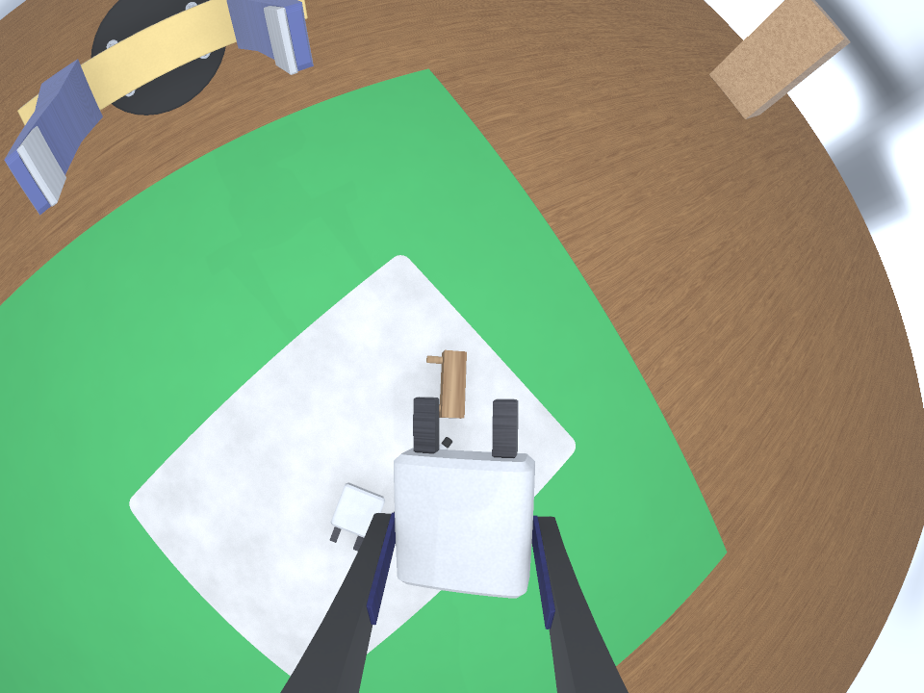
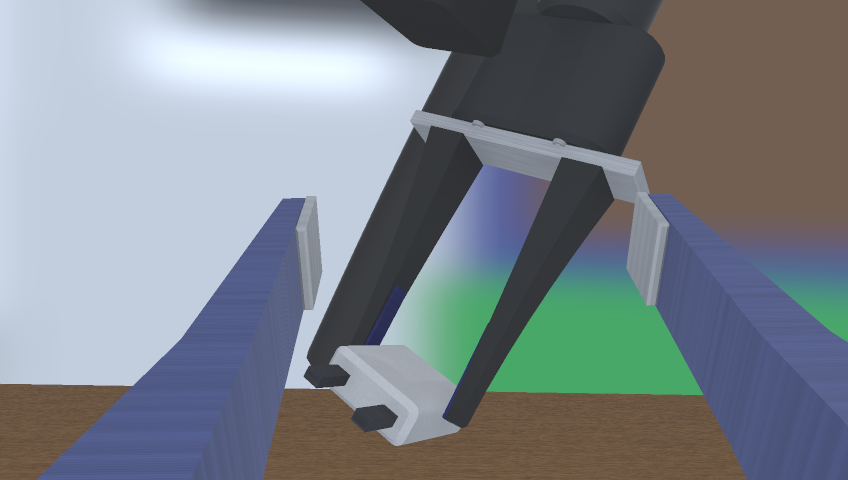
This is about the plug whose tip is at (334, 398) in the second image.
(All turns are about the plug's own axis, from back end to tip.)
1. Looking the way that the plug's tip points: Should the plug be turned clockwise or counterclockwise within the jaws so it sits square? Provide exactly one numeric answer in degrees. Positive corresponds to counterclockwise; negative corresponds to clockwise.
-13
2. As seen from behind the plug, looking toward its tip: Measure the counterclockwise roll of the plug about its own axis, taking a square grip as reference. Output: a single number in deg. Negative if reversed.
13
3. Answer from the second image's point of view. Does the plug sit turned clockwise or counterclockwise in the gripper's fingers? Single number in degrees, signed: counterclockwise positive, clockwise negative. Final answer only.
-13
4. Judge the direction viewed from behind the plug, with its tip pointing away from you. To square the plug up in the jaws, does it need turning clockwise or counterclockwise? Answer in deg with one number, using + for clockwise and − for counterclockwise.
13
